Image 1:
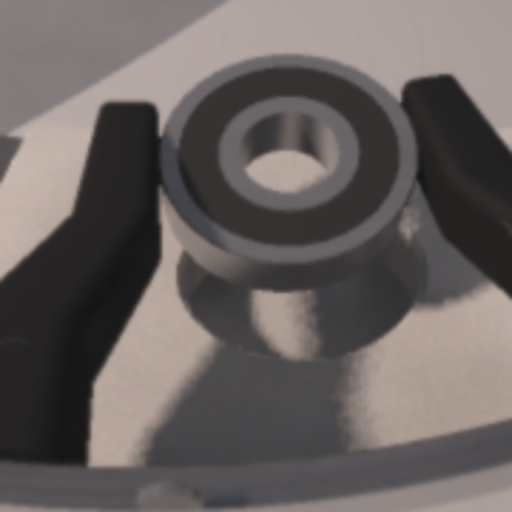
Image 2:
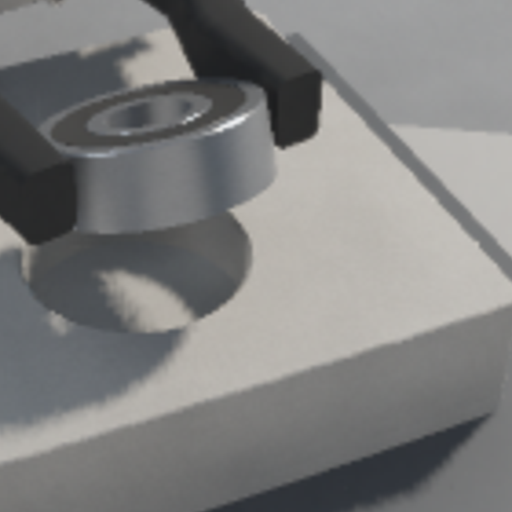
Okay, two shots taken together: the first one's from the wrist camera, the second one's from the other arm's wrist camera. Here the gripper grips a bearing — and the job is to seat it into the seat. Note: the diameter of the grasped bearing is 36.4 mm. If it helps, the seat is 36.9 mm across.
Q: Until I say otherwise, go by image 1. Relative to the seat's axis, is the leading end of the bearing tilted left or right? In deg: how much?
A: left, 2.6°
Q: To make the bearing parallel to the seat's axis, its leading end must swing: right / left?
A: right
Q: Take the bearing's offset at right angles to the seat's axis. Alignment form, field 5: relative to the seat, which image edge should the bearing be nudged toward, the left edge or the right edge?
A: Right edge
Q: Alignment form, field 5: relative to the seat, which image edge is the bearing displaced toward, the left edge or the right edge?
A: Left edge
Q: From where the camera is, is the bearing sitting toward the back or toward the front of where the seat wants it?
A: back
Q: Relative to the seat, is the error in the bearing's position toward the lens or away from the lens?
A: Away from the lens
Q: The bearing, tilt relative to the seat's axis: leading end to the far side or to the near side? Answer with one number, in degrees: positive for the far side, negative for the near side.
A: 21.2
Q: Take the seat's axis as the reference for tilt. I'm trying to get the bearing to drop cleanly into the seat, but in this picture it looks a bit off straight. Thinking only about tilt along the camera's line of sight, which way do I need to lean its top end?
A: Away from the camera
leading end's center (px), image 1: (285,187)
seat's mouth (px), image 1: (302,269)
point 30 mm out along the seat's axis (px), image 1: (308,134)
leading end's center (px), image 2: (163,188)
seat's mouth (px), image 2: (134,253)
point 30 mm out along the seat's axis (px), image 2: (132,100)
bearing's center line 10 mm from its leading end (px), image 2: (151,128)
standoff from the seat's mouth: 15.3 mm
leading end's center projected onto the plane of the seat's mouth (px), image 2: (163,263)
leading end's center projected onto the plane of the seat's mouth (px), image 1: (283,251)
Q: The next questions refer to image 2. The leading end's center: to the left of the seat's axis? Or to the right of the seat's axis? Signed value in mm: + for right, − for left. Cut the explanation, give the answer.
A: 4.6
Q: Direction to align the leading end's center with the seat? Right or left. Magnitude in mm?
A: left, 4.6 mm
